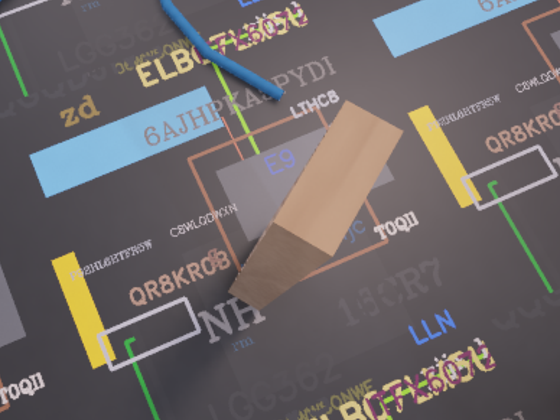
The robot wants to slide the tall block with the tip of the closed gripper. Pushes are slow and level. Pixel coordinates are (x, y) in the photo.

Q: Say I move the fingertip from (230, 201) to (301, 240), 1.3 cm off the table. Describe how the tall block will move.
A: It slides, and turns clockwise by about 40° (seen from above).
